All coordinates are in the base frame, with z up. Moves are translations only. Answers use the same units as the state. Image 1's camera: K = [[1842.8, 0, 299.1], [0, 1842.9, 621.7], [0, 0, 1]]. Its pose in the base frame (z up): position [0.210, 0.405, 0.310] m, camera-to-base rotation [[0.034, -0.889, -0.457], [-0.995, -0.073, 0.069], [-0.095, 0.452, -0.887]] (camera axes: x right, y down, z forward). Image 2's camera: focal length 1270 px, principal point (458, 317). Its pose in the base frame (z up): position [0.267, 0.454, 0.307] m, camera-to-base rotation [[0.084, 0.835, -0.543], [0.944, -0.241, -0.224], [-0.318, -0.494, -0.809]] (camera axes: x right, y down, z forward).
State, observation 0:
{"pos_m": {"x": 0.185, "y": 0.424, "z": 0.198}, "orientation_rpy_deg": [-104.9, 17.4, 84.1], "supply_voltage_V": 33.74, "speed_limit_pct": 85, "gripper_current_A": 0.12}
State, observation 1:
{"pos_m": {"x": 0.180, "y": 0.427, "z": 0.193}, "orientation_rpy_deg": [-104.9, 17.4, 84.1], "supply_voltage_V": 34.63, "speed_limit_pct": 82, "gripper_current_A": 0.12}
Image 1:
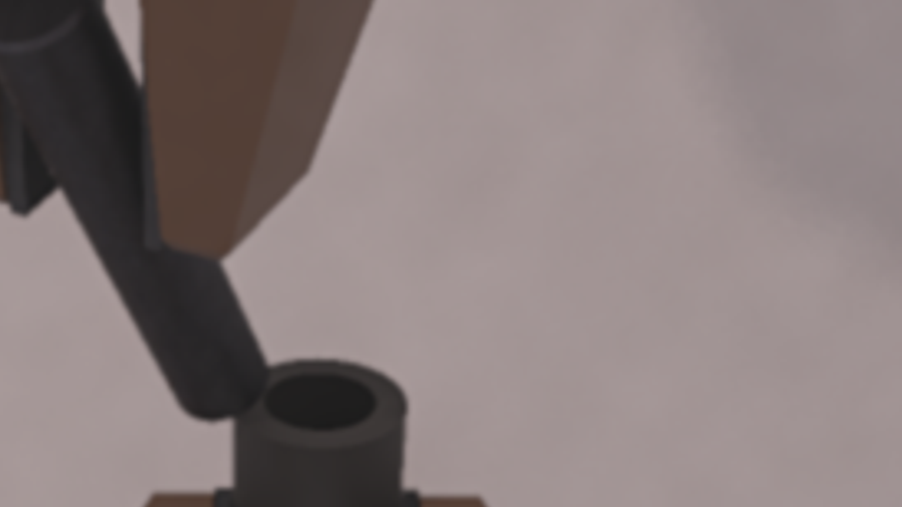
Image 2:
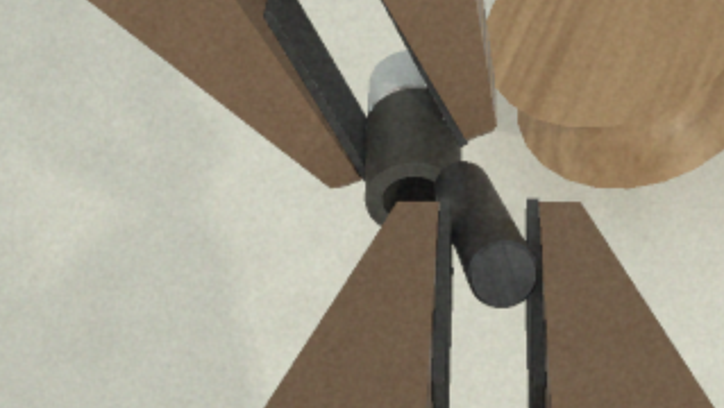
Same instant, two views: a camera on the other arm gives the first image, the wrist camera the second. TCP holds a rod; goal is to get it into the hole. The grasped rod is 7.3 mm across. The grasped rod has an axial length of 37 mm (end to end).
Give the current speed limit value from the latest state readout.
82%
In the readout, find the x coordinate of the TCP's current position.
0.180
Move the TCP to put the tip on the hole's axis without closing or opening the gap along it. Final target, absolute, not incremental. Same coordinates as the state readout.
{"x": 0.180, "y": 0.420, "z": 0.192}
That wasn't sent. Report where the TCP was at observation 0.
{"x": 0.185, "y": 0.424, "z": 0.198}
